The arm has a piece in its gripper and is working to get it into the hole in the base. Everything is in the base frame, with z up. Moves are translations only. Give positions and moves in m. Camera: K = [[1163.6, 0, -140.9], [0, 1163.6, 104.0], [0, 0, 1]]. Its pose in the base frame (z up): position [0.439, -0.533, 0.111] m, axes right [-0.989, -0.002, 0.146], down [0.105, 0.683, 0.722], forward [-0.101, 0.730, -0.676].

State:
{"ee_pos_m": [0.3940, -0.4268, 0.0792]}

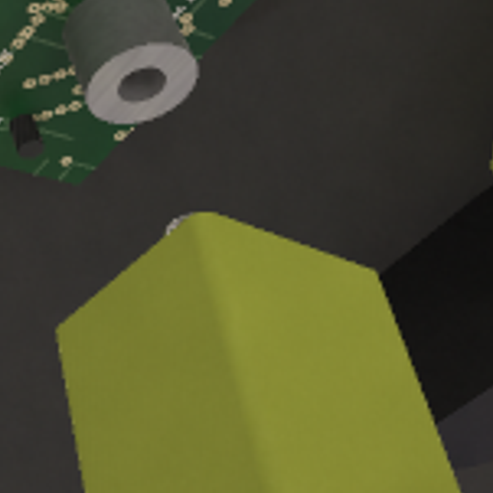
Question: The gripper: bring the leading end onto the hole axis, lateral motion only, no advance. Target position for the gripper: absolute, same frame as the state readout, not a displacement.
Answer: [0.3918, -0.4251, 0.0792]
